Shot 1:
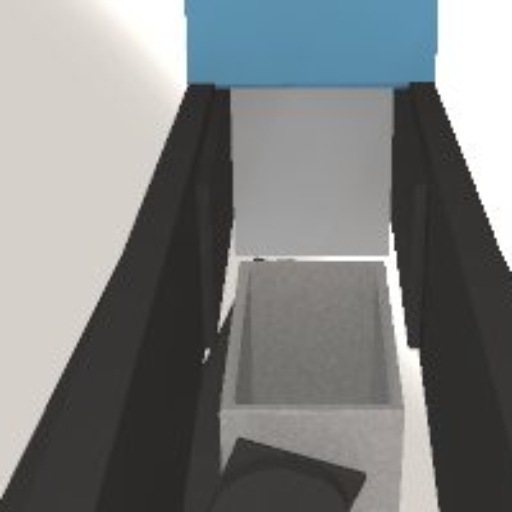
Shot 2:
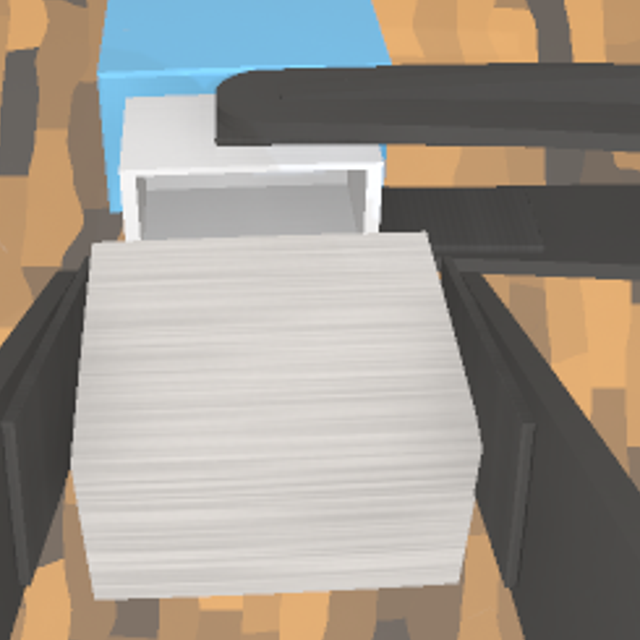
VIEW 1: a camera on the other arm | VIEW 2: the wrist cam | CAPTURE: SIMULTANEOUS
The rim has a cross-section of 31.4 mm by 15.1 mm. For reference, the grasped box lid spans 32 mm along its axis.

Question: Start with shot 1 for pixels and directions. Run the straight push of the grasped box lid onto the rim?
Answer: Yes. It's lined up and straight, so guide it straight on.
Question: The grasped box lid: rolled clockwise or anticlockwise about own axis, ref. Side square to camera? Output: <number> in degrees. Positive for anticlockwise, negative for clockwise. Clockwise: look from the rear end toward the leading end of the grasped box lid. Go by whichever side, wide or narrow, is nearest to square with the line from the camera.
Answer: 0
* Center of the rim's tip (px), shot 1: (312, 193)
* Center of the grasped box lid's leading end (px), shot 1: (312, 327)
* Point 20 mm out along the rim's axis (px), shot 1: (311, 350)
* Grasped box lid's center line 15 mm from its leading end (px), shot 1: (311, 432)
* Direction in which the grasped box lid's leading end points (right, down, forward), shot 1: [-0.01, -0.95, -0.31]
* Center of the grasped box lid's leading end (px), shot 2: (260, 304)
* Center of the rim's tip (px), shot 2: (252, 217)
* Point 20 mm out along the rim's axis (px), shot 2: (260, 322)
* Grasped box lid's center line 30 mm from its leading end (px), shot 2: (276, 510)
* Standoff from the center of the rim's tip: 16.9 mm
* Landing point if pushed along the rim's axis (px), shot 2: (253, 218)
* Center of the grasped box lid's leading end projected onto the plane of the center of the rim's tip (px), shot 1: (312, 194)
